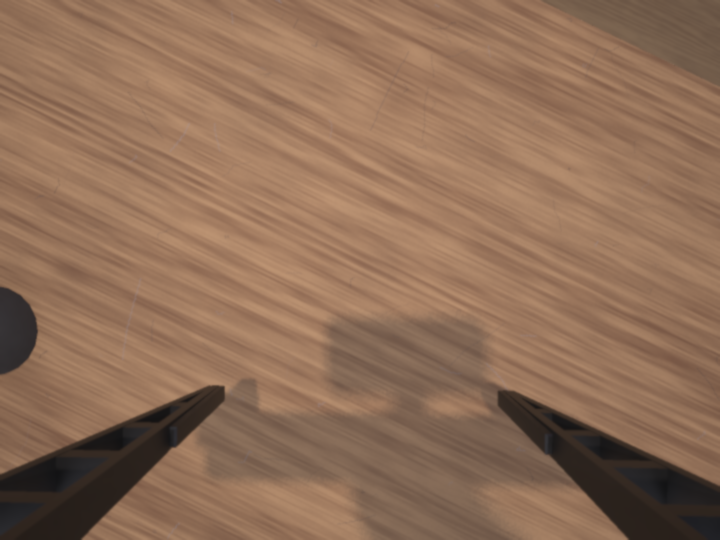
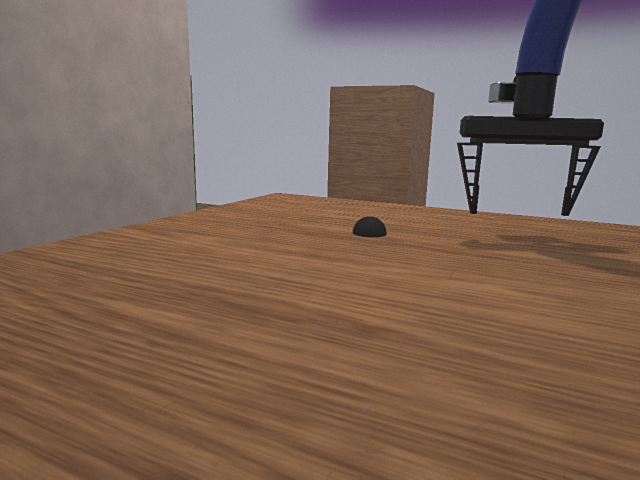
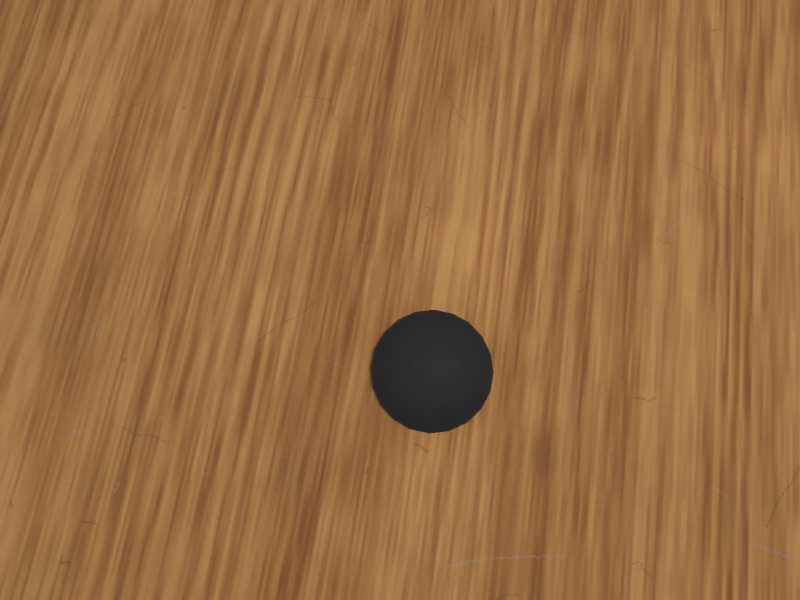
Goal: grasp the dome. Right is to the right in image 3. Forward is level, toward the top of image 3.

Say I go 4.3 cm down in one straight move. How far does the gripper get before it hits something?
About 3.3 cm
